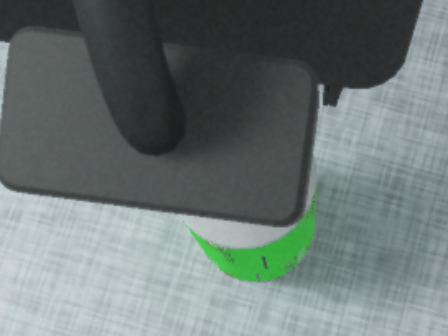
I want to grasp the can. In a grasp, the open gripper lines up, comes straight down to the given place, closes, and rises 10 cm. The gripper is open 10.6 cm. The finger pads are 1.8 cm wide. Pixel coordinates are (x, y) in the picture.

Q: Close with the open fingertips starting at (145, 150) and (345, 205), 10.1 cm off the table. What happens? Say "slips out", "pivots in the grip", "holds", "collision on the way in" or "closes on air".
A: holds
